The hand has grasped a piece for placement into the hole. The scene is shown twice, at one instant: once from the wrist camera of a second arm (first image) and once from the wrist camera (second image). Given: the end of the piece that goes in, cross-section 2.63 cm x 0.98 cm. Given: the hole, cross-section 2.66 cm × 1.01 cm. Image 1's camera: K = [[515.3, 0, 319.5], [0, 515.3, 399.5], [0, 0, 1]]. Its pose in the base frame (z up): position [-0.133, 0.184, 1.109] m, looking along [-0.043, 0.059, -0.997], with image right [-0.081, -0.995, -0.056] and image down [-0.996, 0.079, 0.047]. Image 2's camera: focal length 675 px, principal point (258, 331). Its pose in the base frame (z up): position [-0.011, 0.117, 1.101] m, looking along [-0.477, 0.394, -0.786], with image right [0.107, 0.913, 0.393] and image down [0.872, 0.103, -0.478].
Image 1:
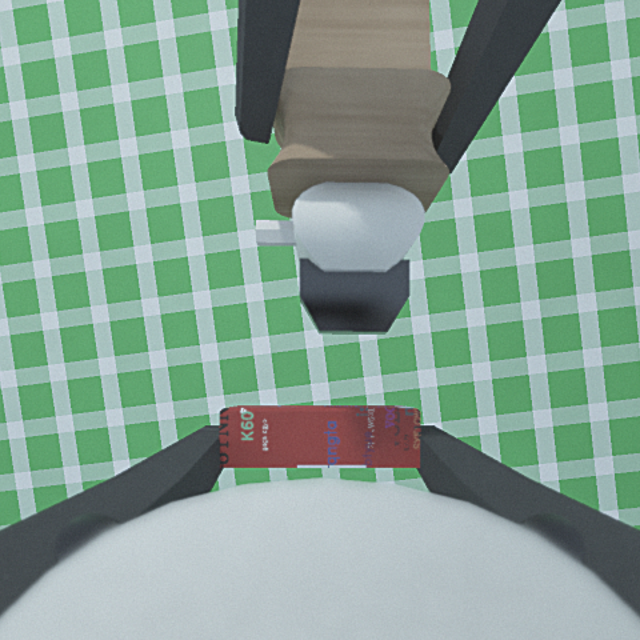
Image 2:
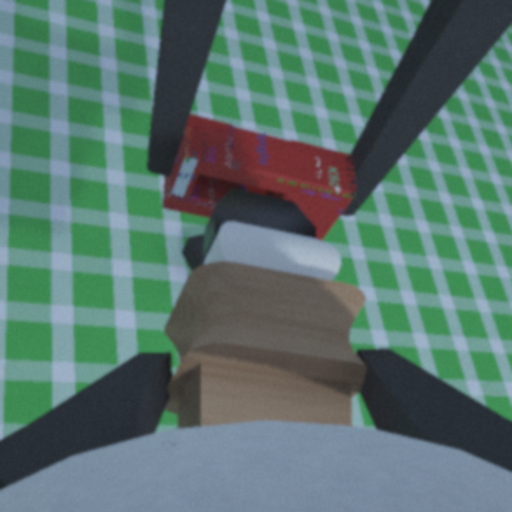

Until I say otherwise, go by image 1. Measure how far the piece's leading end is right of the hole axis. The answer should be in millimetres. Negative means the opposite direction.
2.3
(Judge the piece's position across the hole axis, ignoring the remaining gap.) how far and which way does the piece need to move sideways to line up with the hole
2.3 mm left
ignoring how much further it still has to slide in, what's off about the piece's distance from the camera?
it's too close
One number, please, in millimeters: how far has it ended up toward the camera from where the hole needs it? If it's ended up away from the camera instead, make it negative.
+21.0 mm
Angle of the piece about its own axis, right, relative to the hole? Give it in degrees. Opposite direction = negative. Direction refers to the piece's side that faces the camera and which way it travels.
1
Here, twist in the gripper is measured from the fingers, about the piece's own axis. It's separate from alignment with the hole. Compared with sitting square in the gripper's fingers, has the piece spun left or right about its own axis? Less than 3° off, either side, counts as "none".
left
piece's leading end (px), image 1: (352, 333)
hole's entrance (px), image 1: (344, 406)
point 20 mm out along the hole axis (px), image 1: (344, 337)
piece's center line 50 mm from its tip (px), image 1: (354, 130)
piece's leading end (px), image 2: (259, 202)
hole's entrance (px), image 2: (237, 196)
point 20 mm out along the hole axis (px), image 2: (238, 251)
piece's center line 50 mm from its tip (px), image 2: (262, 378)
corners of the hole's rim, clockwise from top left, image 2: (198, 175), (285, 195), (273, 215), (189, 197)
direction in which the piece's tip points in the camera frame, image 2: [-0.01, -0.88, 0.48]
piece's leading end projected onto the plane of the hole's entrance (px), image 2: (258, 147)
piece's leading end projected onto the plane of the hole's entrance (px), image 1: (352, 409)
